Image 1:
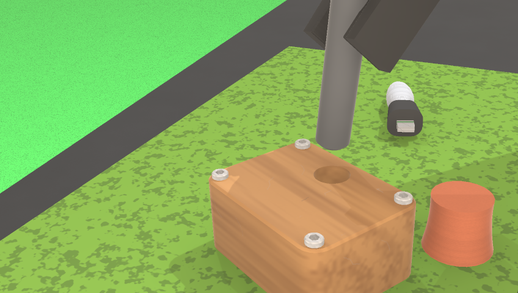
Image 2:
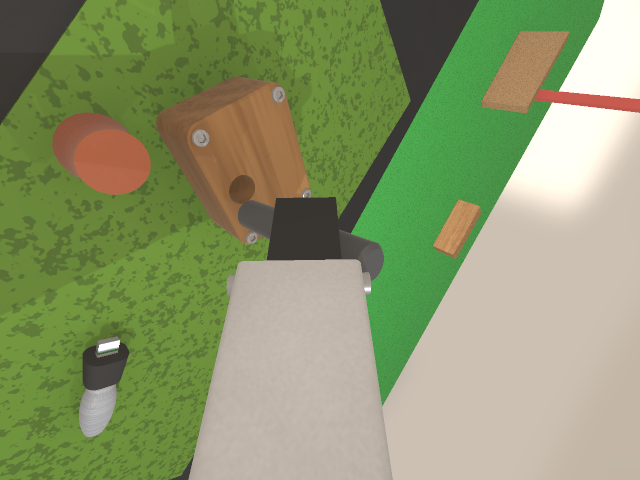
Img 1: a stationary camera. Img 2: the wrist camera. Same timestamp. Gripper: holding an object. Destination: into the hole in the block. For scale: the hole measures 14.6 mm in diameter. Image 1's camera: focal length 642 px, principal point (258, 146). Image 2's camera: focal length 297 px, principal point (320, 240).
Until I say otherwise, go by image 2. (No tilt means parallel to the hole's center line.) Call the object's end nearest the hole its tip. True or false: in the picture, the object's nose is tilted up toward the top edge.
False

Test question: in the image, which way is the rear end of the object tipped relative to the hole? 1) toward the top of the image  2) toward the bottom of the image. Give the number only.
1

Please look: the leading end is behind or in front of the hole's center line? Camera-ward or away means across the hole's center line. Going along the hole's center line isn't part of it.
Behind

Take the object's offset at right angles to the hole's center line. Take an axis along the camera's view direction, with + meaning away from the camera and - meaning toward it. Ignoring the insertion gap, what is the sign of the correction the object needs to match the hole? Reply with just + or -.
-

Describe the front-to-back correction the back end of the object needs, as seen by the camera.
Leaning away from the camera

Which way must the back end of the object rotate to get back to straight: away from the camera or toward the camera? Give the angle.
Away from the camera, 8°
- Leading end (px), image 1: (332, 142)
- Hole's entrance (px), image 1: (331, 174)
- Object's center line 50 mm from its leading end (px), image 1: (346, 28)
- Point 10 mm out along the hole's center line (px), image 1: (332, 152)
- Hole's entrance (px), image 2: (242, 189)
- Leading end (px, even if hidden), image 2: (249, 213)
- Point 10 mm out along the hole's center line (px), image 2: (254, 196)
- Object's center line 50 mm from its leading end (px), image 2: (320, 243)
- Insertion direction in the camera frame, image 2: [-0.71, -0.40, 0.58]
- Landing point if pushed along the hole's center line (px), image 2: (238, 207)
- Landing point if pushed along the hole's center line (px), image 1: (331, 163)
